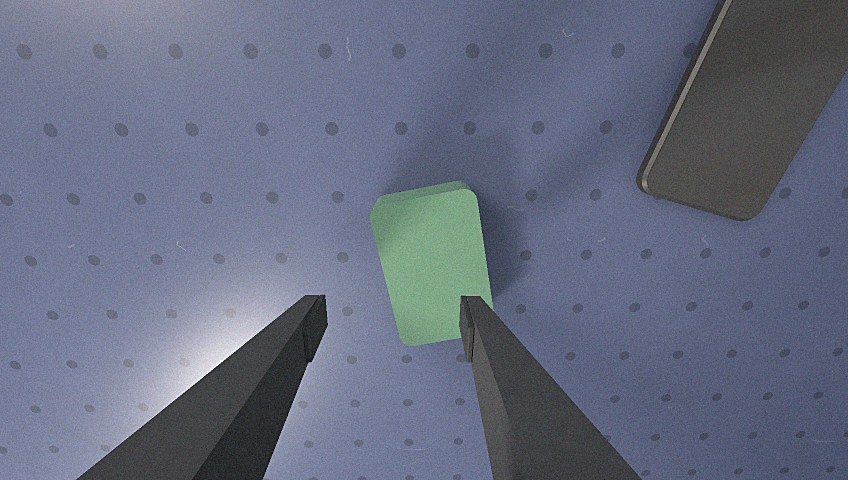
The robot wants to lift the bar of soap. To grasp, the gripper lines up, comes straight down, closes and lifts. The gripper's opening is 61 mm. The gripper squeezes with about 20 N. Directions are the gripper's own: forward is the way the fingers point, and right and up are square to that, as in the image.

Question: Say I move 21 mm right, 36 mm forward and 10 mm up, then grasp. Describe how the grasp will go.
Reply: It's held firmly, and lifts cleanly.

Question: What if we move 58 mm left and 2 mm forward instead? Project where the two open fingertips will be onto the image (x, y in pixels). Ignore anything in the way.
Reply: (201, 307) and (334, 308)

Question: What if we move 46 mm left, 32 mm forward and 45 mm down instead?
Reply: (267, 349) and (372, 349)

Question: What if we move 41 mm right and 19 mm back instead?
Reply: (415, 333) and (562, 334)

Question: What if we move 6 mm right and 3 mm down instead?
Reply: (339, 314) and (471, 315)

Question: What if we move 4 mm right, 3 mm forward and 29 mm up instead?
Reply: (333, 248) and (471, 249)

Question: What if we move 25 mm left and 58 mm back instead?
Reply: (194, 409) and (399, 409)

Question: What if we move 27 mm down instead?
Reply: (330, 358) and (457, 358)
